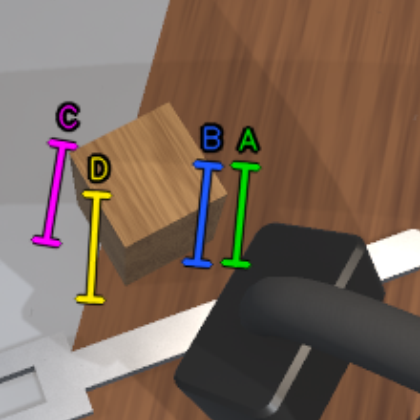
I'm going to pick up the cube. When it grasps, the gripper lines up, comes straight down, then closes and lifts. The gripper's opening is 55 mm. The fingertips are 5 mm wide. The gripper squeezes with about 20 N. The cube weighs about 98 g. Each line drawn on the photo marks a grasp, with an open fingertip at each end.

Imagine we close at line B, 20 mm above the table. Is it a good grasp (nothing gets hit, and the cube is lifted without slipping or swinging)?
No
